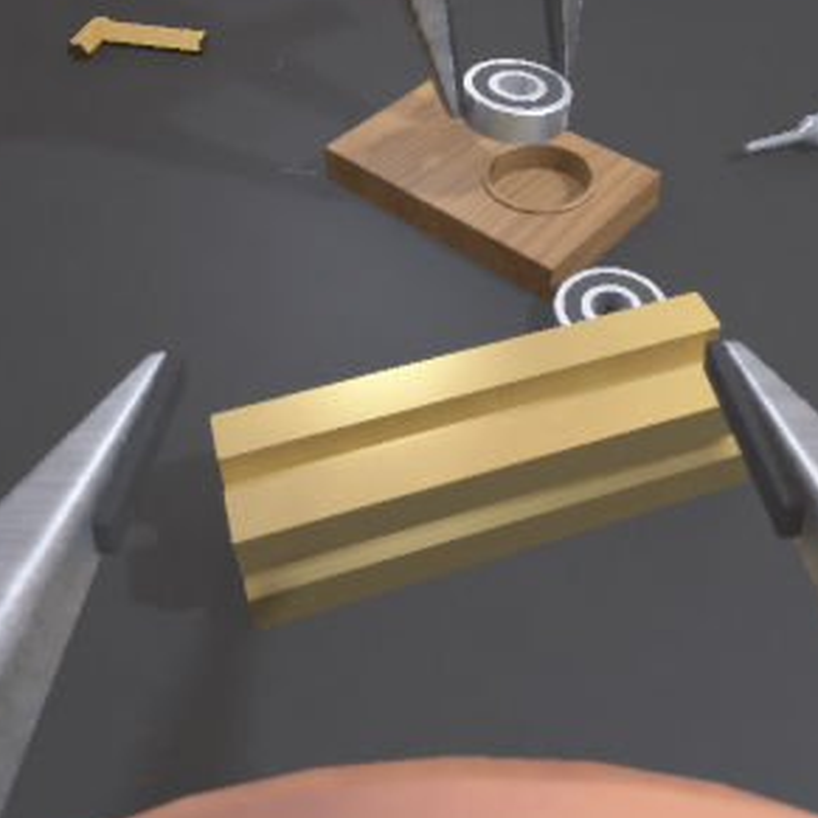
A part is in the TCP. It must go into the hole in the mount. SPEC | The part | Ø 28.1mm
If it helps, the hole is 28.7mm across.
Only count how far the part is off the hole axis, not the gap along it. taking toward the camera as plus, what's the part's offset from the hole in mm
+6 mm
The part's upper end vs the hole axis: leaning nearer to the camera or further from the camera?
further
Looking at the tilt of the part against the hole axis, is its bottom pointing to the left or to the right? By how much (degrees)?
6° left
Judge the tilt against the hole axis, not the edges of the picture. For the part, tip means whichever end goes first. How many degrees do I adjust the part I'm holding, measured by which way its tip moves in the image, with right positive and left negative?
6°
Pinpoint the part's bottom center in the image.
(513,115)
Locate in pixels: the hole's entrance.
(540,173)
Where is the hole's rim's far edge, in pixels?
(540,143)
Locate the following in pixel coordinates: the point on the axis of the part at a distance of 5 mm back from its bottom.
(515,99)
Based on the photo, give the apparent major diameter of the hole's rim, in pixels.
102
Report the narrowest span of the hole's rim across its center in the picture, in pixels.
62
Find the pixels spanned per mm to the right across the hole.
3.6
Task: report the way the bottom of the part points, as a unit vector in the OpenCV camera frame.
[-0.09, 0.81, 0.57]
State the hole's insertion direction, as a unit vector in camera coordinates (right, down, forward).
[0.02, 0.78, 0.63]
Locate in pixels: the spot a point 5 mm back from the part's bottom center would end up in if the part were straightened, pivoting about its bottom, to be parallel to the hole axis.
(513,100)
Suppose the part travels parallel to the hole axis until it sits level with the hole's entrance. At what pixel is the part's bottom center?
(511,185)
